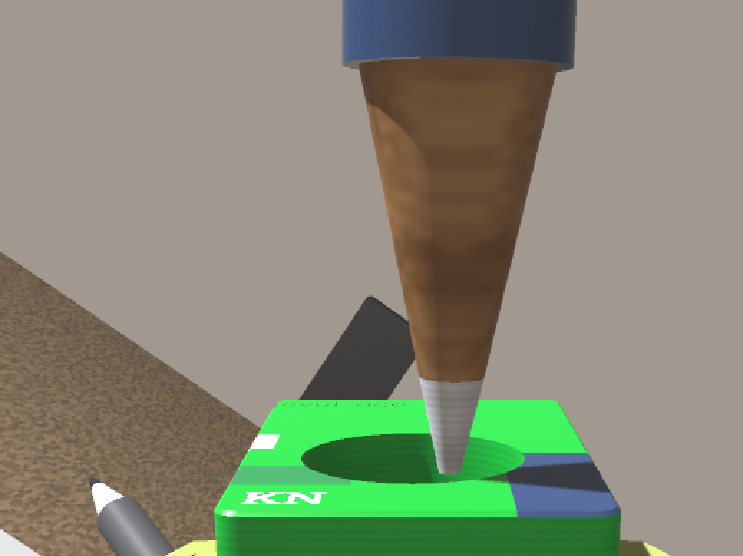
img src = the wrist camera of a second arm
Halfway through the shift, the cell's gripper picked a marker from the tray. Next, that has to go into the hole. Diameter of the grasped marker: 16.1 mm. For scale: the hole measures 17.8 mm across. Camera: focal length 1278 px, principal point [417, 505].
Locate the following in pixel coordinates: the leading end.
[449, 472]
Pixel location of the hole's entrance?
[412, 456]
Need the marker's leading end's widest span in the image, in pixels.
21 px
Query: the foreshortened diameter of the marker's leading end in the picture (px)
5 px
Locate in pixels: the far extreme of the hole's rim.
[414, 433]
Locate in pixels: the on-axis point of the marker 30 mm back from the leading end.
[458, 51]
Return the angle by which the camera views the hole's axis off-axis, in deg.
77°
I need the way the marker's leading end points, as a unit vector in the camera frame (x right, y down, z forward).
[-0.01, 0.97, 0.25]
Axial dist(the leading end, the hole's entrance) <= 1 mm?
Yes
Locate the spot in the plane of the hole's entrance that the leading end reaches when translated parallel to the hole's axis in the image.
[449, 474]
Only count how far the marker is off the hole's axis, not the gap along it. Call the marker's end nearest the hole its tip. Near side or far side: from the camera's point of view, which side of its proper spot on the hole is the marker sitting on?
Near side
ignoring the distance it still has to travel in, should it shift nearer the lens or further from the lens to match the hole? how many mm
further from the lens, 6.0 mm
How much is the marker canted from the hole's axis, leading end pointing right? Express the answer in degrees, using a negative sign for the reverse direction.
-1
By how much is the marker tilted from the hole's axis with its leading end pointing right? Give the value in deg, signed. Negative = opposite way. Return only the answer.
-1
